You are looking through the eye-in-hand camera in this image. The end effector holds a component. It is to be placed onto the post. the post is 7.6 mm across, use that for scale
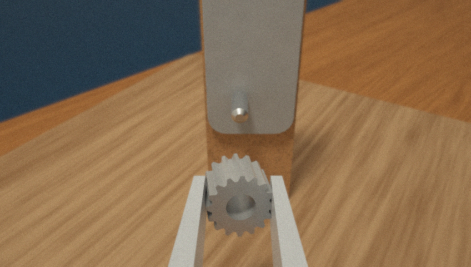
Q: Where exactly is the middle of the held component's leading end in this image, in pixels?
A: (234,182)

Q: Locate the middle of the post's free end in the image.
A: (239,117)

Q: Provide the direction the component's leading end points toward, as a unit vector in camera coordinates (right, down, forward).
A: [-0.14, -0.37, 0.92]

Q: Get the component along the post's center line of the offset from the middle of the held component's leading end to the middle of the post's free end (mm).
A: 45.5

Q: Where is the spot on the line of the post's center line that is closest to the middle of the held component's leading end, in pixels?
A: (240,186)

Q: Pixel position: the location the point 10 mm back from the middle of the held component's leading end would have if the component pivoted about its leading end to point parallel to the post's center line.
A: (234,202)

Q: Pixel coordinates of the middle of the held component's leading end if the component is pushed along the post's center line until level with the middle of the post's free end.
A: (235,114)

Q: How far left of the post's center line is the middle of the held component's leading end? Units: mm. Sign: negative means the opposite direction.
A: 2.0

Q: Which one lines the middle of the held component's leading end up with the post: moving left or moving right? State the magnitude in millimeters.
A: 2.0 mm right

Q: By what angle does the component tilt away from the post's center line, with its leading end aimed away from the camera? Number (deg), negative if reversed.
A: 11.5

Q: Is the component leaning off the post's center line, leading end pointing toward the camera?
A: no

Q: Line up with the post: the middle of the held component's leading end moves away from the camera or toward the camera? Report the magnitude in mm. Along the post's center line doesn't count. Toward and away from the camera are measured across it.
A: 1.9 mm away

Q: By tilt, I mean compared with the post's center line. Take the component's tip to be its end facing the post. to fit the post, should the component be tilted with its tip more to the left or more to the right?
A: right

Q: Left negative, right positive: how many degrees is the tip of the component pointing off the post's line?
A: -7.8°
